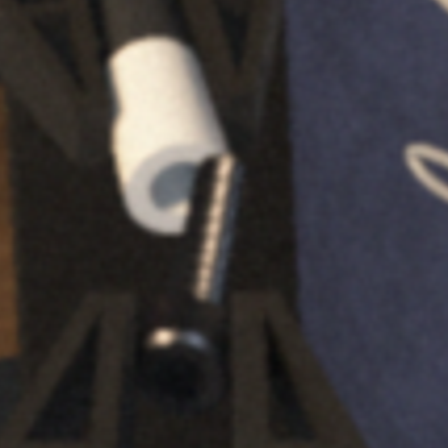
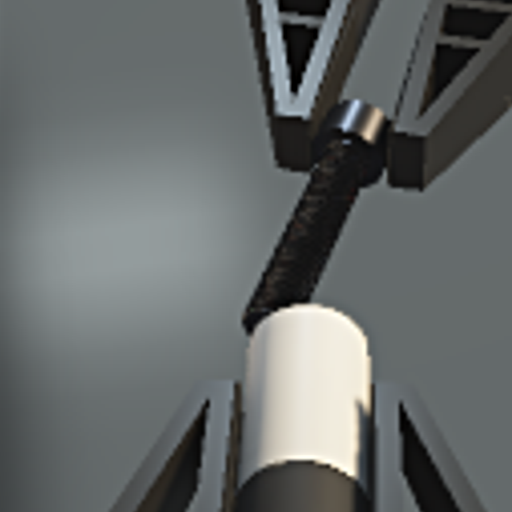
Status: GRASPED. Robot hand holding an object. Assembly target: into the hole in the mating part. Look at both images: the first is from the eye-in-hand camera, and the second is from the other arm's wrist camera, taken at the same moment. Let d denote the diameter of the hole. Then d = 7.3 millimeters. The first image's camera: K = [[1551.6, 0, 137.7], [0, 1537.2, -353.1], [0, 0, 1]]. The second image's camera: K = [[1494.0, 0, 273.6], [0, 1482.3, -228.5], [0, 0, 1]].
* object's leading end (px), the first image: [220, 174]
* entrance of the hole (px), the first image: [180, 187]
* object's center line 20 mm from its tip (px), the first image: [198, 287]
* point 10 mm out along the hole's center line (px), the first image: [197, 249]
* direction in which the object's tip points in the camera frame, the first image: [0.17, -0.24, 0.96]
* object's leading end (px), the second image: [266, 329]
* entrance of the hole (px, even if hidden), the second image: [308, 352]
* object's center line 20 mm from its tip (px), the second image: [327, 200]
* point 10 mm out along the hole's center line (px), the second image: [310, 286]
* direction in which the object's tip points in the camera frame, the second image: [-0.36, 0.46, -0.81]
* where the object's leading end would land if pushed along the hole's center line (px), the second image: [265, 336]
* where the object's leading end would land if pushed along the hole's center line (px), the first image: [219, 169]
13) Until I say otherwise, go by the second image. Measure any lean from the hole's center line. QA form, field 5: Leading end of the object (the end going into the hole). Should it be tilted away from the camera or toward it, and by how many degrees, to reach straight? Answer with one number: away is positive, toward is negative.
-7.8°
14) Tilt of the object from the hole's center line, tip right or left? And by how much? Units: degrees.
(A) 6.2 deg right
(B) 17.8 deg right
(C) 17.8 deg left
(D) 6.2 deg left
C
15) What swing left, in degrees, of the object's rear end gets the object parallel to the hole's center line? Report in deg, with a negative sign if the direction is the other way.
17.8
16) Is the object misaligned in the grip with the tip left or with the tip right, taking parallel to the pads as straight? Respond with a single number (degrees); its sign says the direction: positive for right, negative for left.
-6.8
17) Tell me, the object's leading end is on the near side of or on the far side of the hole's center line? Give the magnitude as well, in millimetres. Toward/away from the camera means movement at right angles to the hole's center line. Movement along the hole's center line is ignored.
1.7 mm to the near side
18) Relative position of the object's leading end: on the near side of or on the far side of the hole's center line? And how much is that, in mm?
1.7 mm to the near side
